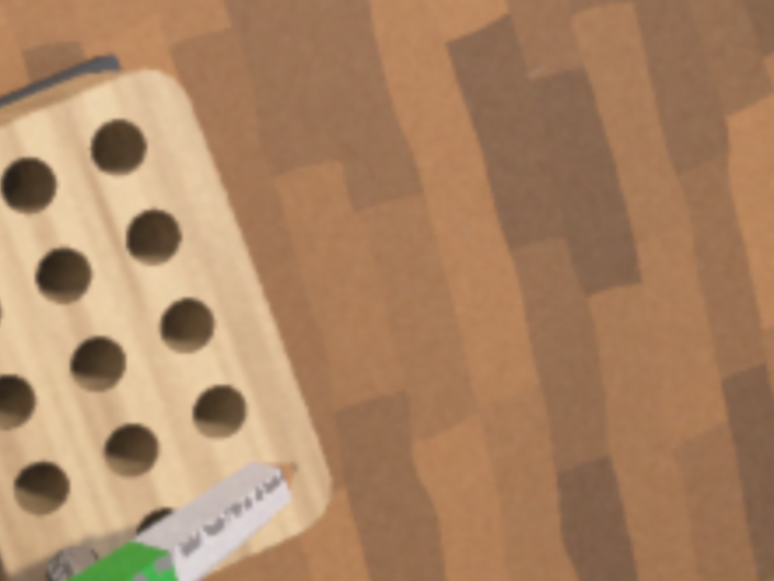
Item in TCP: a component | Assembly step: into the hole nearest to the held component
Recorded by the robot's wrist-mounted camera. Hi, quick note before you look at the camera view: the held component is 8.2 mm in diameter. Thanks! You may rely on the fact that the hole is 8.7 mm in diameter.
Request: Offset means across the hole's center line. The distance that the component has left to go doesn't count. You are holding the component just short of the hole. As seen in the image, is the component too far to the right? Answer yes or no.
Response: Yes

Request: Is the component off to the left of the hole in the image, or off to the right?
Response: It's off to the right.

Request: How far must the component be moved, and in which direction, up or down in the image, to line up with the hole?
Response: 2 mm up

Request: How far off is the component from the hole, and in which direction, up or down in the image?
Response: 2 mm down

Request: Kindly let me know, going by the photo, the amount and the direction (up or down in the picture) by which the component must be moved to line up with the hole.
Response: Up, 2 mm

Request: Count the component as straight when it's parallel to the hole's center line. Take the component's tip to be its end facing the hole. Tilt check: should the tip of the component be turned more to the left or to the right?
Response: left

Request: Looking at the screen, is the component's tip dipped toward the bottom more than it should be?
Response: Yes
